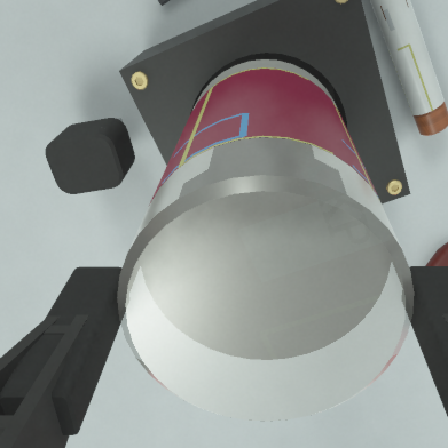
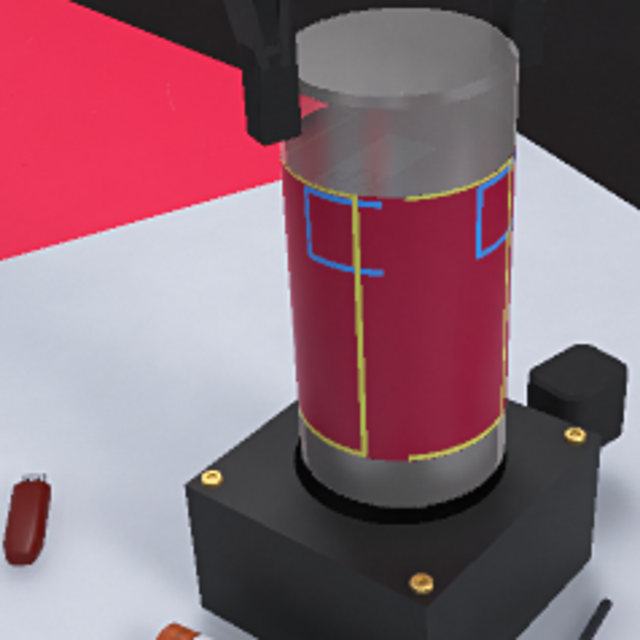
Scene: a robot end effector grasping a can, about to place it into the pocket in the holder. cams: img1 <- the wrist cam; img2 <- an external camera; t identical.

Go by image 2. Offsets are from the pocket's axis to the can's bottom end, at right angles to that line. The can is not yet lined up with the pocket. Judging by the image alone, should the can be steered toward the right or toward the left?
Toward the left
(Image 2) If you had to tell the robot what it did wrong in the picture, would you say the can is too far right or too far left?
I'd say it's too far right.
